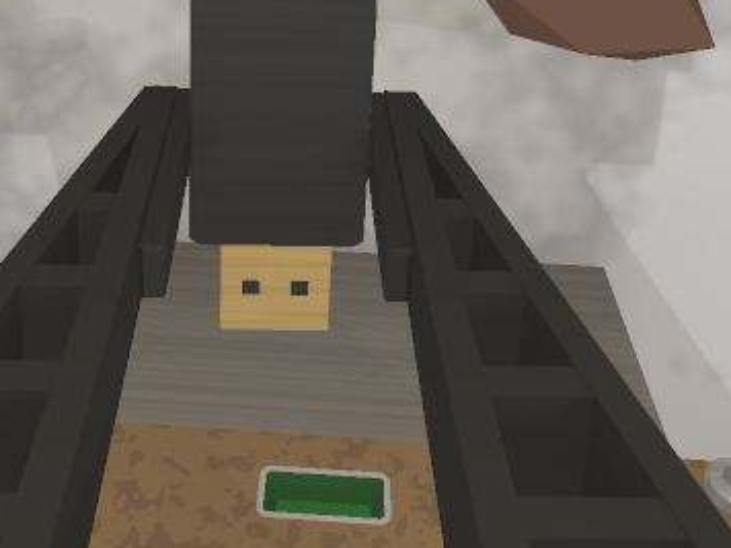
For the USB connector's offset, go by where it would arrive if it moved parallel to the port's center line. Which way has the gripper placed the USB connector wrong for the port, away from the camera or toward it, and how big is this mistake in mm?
Away from the camera, 13.0 mm.
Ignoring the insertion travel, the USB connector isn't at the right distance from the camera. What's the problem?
It's too far from the camera.
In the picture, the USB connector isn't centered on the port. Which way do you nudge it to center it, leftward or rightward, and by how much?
Rightward, 6.1 mm
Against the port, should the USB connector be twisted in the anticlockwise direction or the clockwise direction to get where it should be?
clockwise
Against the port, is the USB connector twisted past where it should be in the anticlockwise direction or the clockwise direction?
anticlockwise
